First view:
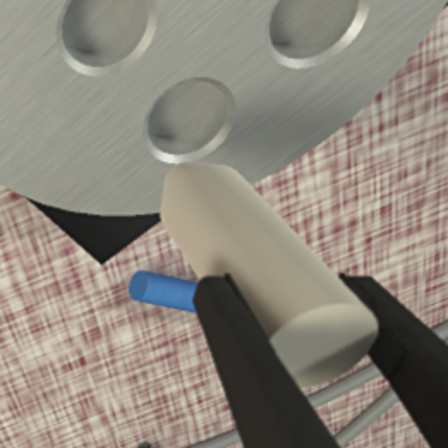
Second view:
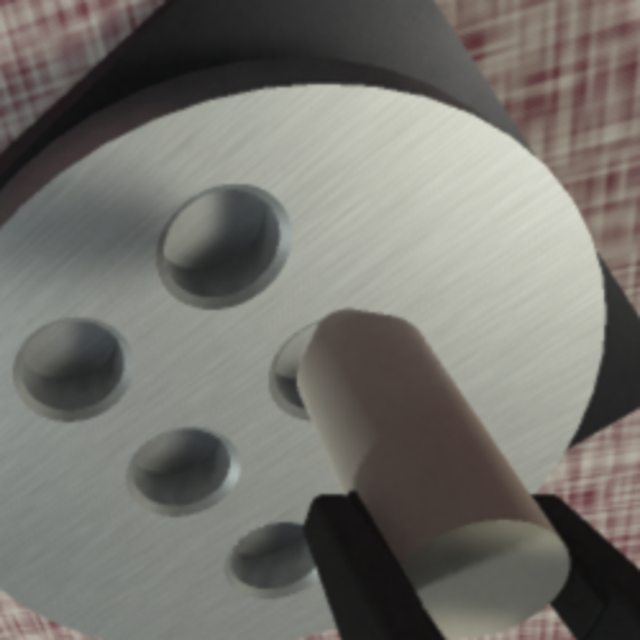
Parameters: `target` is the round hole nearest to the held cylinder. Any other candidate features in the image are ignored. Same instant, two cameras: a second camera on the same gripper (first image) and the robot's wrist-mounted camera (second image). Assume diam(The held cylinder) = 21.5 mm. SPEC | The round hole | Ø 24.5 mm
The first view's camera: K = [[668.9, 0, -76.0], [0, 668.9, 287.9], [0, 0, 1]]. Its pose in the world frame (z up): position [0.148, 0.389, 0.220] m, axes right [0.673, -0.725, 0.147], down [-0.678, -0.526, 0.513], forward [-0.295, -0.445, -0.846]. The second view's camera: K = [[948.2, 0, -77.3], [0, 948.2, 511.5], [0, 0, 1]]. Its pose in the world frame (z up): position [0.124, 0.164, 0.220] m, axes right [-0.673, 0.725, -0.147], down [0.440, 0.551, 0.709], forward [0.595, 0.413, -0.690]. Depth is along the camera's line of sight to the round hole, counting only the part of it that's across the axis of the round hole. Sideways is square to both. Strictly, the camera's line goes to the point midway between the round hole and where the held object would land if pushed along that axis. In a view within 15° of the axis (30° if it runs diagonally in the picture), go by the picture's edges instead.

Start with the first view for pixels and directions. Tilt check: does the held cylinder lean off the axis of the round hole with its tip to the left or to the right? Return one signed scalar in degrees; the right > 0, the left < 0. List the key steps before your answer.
Tip at (183, 178)
50 mm back along its center line: (274, 293)
If it were straight, that would be at (265, 295)
The difference has a component of 8.6 px to the right
At about 5.23 px/mm, that's 8.6 / 5.23 = 1.6 mm
Its rear end leans asin(1.6 / 50) = 2° that way, so its tip points to the left
Answer: -2
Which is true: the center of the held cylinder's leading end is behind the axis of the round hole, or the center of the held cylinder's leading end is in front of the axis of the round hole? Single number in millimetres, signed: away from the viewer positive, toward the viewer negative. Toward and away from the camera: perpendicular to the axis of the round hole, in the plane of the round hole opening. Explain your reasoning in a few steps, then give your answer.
The first view: tip at (183, 178), round hole at (188, 122)
The second view: tip at (341, 333), round hole at (223, 249)
Let g be the gap along the axis, d the offset away from the first view's camera, and s the offset to the right in the first view
s ≈ -10.2 mm
In the first view it looks 10.9 mm out along the axis: 0.54 g + 0.84 d + 0.03 s = 10.9
In the second view it looks 24.1 mm out along the axis: 0.46 g - 0.88 d + 0.14 s = 24.1
Solving: g = 36.3 mm, d = -10.0 mm
Answer: -10.0
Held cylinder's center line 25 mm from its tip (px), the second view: (382, 407)
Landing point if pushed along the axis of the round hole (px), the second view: (290, 252)
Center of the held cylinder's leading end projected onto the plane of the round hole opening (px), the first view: (143, 121)
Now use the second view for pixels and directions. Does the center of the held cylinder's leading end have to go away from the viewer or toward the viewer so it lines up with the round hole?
Toward
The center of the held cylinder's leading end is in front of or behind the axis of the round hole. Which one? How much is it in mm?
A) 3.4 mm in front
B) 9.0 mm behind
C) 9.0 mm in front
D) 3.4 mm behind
B
